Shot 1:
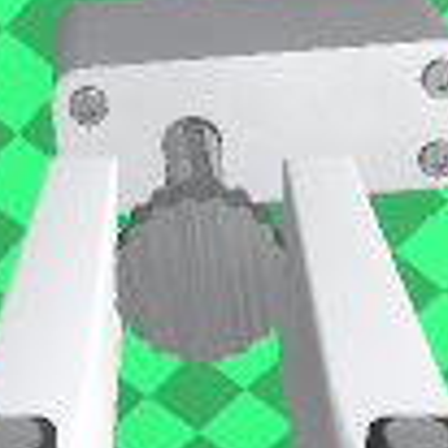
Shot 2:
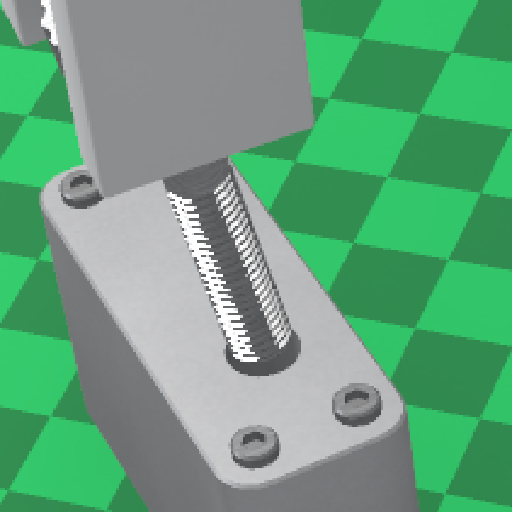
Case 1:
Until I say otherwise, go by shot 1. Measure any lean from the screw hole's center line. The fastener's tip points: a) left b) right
b
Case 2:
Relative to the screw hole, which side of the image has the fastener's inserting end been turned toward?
Right
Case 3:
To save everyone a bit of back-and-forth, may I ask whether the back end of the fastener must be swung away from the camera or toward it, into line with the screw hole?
Away
